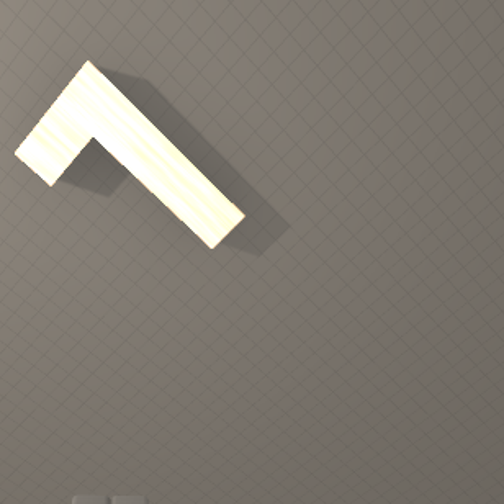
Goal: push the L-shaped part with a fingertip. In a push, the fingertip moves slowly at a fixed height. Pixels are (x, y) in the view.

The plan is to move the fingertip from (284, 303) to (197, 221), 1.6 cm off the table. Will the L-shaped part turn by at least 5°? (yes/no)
no
